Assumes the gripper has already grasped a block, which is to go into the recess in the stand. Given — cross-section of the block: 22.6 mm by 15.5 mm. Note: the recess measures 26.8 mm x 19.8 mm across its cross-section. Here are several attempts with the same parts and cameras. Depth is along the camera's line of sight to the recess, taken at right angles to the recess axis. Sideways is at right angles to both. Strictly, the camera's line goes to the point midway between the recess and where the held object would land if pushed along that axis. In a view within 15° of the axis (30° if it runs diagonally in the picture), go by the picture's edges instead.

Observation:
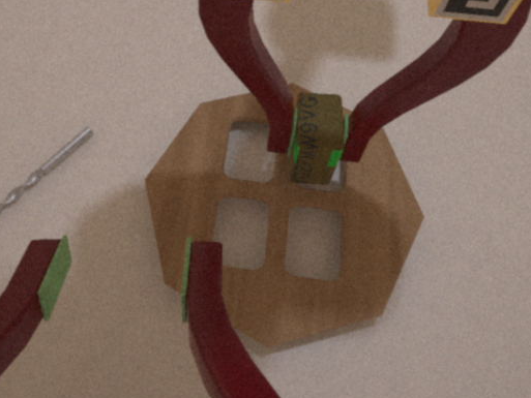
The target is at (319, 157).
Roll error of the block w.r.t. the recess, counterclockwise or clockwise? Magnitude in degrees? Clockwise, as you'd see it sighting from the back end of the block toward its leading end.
4.3° counterclockwise
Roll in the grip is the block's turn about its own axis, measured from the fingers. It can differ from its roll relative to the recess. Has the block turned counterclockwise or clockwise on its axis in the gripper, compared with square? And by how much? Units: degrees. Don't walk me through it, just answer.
4.3° counterclockwise
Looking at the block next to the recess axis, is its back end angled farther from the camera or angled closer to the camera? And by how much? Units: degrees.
1.8° farther

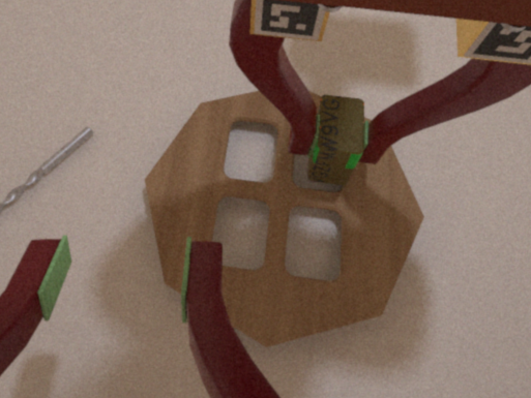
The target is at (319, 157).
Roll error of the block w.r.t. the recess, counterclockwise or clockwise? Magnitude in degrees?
0.0°
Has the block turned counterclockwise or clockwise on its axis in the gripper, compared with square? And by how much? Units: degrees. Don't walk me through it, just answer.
0.0°

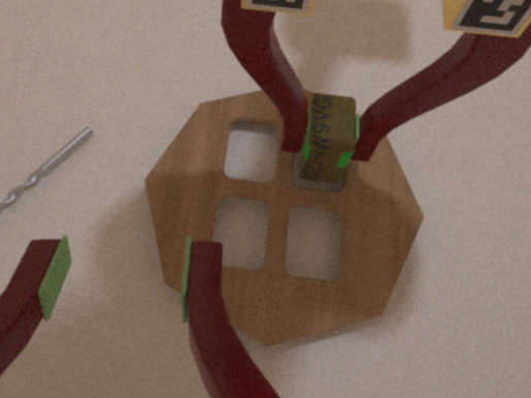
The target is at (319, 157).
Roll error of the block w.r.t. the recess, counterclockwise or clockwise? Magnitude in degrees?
0.0°
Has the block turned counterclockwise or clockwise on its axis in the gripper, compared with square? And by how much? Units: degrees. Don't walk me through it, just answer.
0.0°
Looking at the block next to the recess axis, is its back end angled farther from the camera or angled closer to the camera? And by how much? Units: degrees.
0.0°

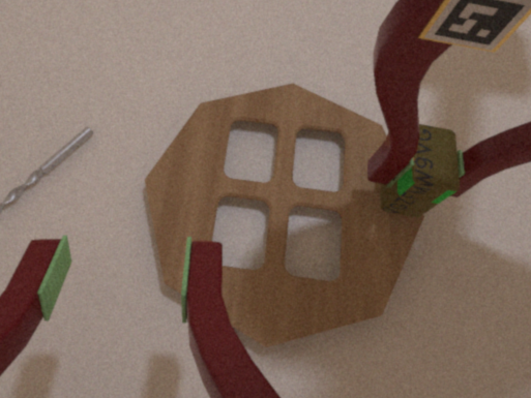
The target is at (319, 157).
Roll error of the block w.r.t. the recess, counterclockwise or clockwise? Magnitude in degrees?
0.0°
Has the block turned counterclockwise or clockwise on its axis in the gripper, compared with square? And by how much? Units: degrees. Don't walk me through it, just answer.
0.0°
